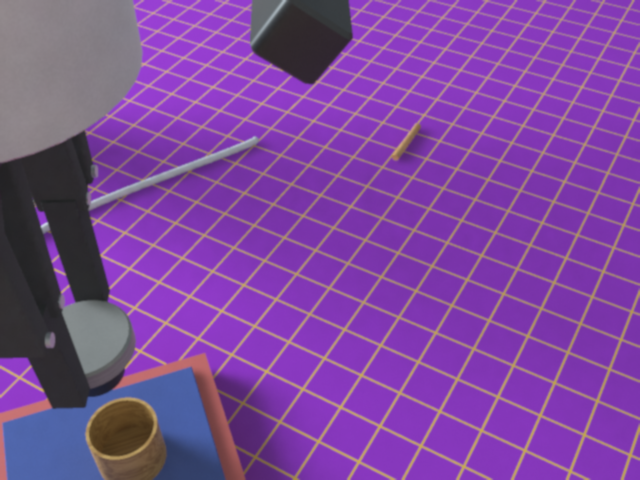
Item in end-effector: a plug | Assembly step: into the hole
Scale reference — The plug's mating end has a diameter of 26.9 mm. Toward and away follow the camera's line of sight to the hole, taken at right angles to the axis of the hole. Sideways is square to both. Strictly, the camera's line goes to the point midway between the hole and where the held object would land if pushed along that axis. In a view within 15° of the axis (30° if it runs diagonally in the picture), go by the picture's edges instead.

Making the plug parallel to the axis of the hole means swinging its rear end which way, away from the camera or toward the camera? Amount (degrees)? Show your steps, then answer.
If it were straight, the plug would be seen about 39° from end-on
It's seen about 39° from end-on
Its rear end leans 39 - 39 = 0°
So: 0 degrees
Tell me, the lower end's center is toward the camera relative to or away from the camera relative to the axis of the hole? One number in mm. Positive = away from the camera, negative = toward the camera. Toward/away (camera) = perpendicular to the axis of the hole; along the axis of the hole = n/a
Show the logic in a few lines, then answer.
Lower end at [96, 373], hole at [121, 427]
Gap along the axis ≈ 39.4 mm
Pushed straight in, it lands at [116, 426]
Its miss has a component of 3.1 px away from the camera
Scale that way ≈ 1.92 px/mm
Offset = 3.1 / 1.92 = 1.6 mm
So: 1.6
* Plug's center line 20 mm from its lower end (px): [83, 342]
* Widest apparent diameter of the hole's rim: 67 px
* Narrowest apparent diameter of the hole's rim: 53 px
